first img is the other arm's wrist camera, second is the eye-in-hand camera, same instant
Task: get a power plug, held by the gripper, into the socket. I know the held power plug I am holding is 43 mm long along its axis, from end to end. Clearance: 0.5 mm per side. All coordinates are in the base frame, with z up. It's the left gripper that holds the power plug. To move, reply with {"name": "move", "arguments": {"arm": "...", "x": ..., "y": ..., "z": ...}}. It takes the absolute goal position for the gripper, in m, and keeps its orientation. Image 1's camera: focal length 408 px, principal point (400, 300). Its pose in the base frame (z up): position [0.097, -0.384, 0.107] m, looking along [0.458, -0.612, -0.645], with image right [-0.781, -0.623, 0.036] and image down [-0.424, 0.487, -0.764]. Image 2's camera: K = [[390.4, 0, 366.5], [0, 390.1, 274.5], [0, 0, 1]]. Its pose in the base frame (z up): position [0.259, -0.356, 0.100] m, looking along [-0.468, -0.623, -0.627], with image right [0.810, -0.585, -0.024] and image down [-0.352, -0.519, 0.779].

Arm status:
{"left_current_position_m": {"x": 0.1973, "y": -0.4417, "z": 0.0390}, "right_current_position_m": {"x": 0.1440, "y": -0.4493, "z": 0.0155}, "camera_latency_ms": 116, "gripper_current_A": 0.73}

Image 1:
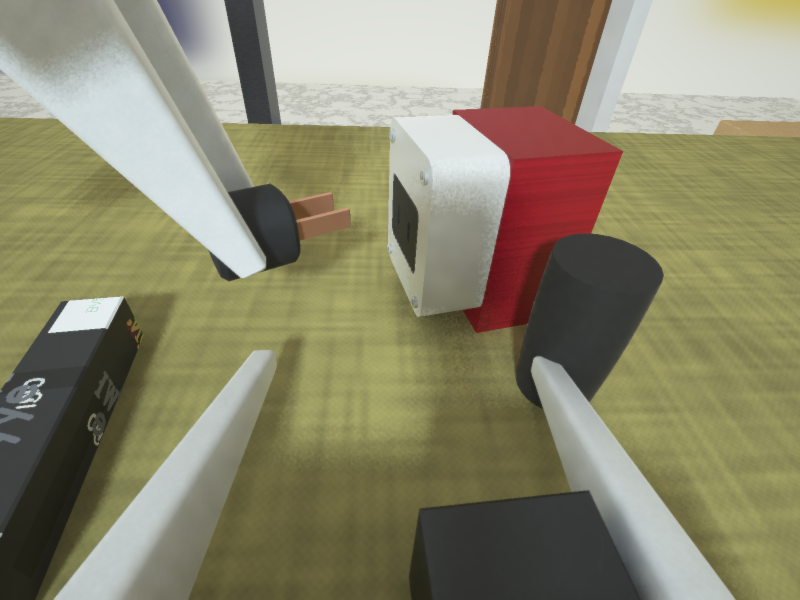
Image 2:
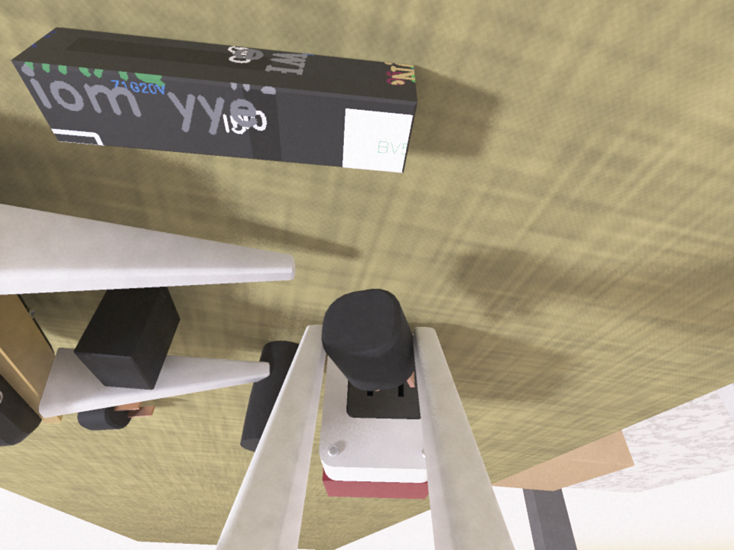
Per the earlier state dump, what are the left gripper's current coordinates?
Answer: {"x": 0.1973, "y": -0.4417, "z": 0.0390}
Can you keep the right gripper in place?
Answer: {"name": "move", "arguments": {"arm": "right", "x": 0.1440, "y": -0.4493, "z": 0.0155}}
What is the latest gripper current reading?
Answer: 0.73 A
